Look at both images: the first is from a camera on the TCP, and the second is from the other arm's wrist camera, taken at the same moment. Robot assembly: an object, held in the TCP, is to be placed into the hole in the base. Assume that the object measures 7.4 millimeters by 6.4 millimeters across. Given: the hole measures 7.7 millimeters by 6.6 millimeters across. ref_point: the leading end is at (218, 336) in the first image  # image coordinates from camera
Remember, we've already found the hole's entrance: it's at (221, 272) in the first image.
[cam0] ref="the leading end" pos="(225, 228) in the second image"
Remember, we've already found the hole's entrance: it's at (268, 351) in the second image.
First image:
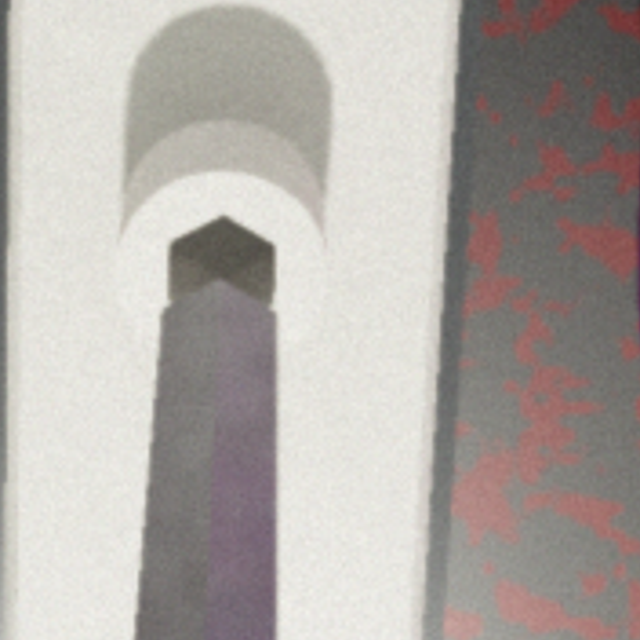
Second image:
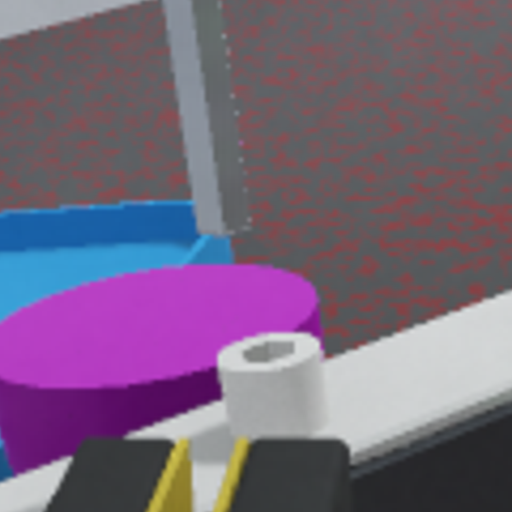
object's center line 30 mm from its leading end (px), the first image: (207, 615)

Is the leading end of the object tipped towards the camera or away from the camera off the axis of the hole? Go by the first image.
towards
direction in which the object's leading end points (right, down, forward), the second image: [0.08, 0.91, 0.40]
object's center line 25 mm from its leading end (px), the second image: (194, 20)
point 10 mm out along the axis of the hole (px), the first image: (220, 336)
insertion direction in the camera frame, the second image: [0.11, 0.90, 0.42]
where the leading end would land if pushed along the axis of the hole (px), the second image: (248, 359)
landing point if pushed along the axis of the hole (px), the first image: (221, 227)
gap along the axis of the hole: 17 mm

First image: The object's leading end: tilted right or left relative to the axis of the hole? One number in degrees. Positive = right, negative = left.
0
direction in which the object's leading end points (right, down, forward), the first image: [0.00, -0.37, 0.93]
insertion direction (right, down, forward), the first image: [0.00, -0.34, 0.94]

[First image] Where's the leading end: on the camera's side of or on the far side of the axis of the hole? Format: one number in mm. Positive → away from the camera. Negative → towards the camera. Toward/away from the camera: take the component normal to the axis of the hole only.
-3

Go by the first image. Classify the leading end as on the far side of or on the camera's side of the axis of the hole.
camera's side

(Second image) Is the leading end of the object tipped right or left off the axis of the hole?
left
